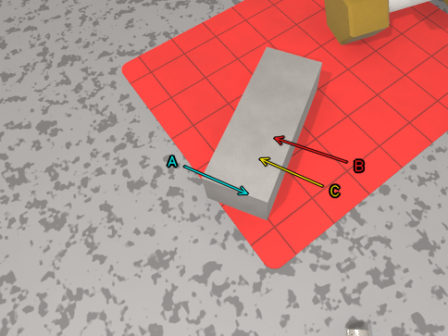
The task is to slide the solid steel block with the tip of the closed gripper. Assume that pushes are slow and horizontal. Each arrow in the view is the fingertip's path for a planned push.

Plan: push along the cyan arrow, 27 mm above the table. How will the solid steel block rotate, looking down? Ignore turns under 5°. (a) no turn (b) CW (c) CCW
c
